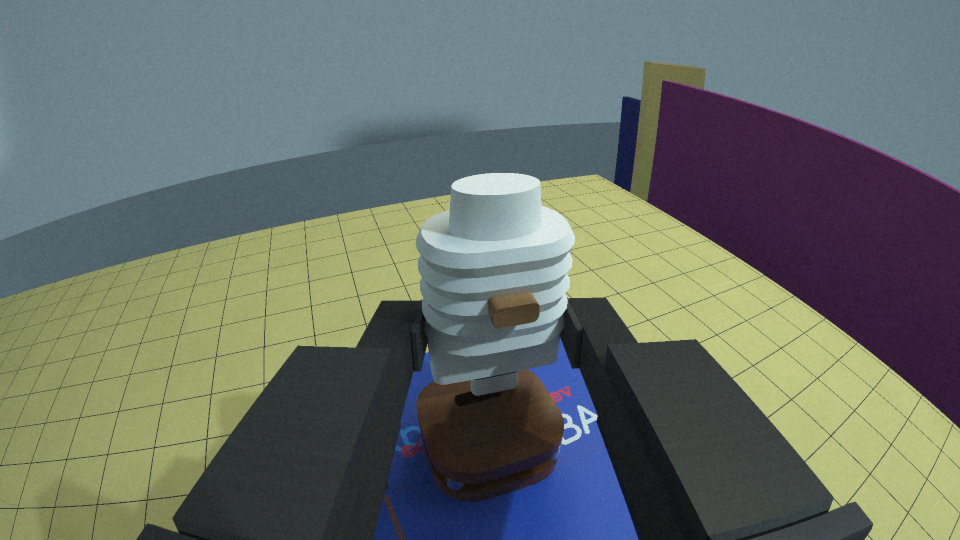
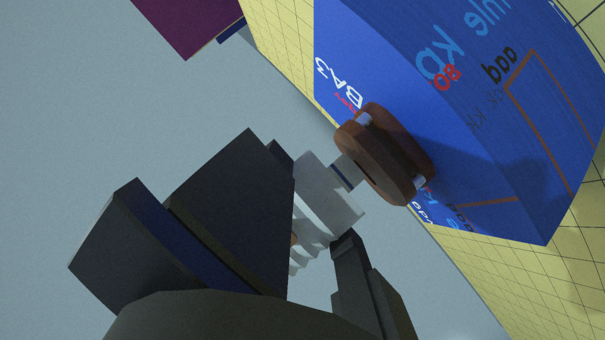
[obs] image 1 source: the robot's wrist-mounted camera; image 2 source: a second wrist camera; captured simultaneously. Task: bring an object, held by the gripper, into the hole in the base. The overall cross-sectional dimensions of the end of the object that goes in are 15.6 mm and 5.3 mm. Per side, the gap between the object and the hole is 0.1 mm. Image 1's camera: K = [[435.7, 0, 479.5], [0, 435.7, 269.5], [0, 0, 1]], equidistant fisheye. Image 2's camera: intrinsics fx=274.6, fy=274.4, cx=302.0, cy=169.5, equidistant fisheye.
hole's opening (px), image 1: (478, 395)
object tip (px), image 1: (493, 386)
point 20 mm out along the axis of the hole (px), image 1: (477, 351)
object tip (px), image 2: (354, 165)
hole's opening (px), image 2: (365, 172)
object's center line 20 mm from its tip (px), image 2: (323, 193)
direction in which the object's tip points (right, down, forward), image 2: [0.75, -0.66, 0.04]
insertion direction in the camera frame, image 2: [0.75, -0.66, 0.04]
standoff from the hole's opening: 1.1 mm
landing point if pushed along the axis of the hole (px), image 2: (356, 163)
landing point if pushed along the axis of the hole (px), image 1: (493, 389)
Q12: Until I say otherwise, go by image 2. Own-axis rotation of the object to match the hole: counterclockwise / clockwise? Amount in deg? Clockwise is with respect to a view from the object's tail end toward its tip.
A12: counterclockwise, 5°
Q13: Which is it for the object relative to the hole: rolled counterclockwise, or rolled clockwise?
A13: clockwise
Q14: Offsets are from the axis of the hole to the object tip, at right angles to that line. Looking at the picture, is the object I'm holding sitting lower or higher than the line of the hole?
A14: higher
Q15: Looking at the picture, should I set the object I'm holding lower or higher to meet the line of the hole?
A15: lower
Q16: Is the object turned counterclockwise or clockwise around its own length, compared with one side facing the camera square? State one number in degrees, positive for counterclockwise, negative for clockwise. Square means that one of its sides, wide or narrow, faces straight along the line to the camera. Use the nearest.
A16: -6
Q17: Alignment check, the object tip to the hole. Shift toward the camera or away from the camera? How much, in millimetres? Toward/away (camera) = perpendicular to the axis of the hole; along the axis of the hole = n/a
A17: toward, 0.9 mm
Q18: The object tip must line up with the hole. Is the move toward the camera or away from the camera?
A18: toward
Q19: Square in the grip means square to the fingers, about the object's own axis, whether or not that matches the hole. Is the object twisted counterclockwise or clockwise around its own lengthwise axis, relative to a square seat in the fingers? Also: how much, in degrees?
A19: counterclockwise, 14°
